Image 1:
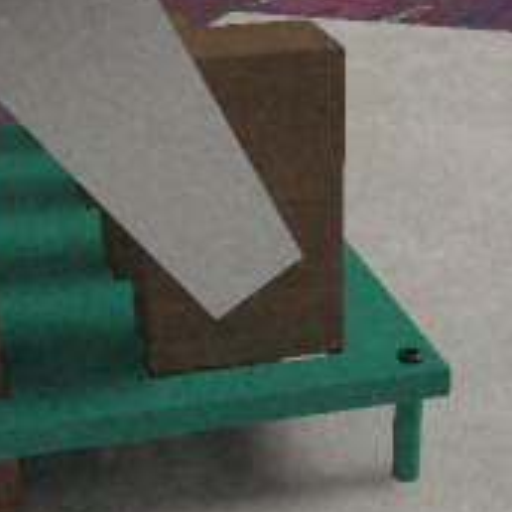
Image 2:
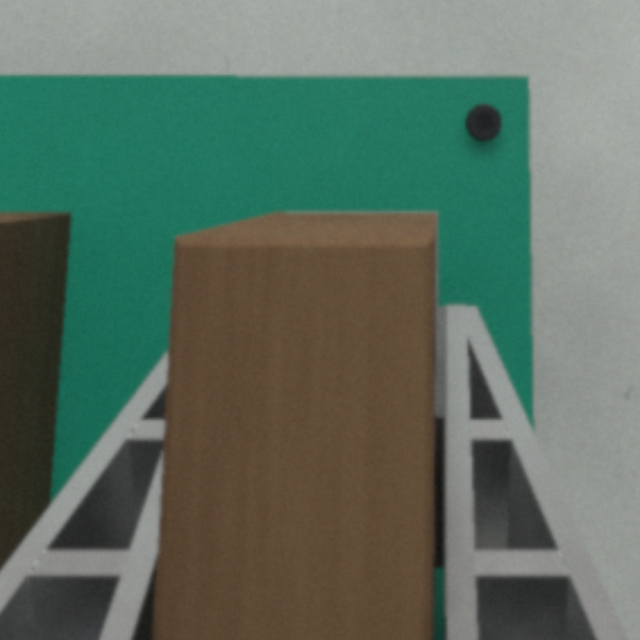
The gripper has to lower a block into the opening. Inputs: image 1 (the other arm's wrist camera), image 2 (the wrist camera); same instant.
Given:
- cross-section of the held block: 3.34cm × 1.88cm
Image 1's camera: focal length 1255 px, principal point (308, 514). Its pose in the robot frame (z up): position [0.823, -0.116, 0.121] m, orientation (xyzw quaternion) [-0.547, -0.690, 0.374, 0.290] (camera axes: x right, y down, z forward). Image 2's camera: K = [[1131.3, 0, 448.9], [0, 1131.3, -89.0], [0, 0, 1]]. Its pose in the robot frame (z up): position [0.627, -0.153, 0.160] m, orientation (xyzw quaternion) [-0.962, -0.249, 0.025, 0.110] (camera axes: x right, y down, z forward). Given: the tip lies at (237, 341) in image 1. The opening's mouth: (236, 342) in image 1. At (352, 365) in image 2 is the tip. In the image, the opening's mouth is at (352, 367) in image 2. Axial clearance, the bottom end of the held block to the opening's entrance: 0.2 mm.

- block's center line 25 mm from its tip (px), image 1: (231, 204)
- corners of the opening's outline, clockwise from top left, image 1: (132, 331), (313, 309), (343, 353), (150, 379)
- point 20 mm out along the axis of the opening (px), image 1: (231, 234)
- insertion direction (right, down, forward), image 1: [0.01, 0.83, 0.55]
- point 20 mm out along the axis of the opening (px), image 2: (336, 402)
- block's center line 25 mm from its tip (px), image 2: (332, 410)
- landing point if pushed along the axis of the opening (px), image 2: (352, 365)
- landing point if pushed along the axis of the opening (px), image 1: (237, 342)
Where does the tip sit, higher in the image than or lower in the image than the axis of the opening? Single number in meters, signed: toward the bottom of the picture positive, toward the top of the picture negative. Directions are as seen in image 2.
0.000
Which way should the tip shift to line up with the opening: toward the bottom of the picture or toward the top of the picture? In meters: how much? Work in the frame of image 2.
0.000 m
